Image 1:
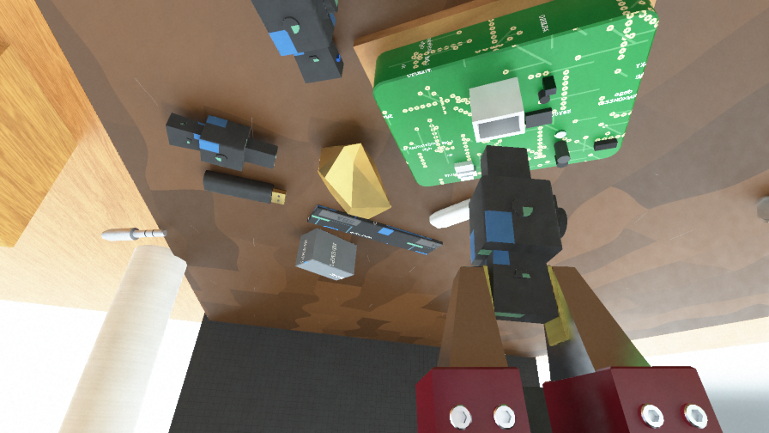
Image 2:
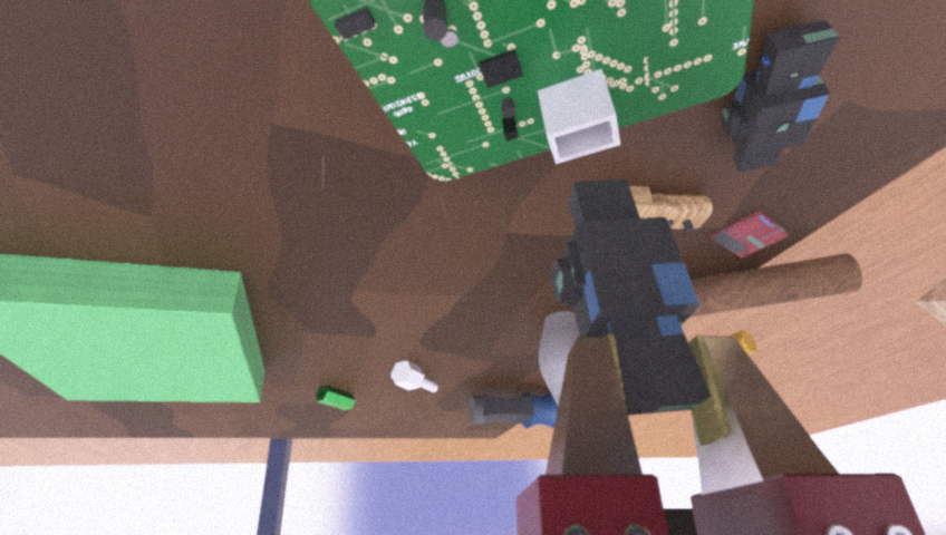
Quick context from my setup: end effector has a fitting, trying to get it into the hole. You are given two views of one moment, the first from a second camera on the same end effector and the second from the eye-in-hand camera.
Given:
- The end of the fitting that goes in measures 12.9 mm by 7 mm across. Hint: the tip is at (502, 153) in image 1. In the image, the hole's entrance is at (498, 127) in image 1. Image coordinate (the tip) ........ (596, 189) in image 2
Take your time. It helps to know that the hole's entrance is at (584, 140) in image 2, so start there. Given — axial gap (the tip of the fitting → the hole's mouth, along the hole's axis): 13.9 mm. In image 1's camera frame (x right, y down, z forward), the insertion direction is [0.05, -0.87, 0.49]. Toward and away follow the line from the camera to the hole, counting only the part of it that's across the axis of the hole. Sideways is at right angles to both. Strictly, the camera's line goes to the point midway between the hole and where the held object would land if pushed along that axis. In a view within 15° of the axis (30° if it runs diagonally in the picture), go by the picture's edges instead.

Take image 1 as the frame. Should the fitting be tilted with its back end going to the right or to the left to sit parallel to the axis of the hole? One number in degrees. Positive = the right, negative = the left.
1.6
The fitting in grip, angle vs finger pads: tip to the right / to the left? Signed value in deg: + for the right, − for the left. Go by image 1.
4.9
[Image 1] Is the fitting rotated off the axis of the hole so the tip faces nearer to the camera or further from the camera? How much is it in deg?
0.0°
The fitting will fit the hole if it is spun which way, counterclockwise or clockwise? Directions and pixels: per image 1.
counterclockwise
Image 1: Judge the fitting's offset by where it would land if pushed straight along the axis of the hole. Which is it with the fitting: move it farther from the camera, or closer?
Move it farther from the camera, 3.0 mm.
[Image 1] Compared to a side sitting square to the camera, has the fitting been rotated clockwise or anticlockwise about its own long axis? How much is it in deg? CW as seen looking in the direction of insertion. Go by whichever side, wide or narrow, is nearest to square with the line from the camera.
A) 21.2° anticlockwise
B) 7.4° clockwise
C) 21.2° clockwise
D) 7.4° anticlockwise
C
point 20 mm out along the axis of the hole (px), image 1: (505, 173)
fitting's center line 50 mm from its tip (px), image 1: (518, 305)
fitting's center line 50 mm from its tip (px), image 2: (656, 390)
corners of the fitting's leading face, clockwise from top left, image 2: (574, 181), (625, 178), (617, 196), (569, 199)
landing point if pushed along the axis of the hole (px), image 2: (585, 148)
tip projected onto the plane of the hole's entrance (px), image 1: (498, 121)
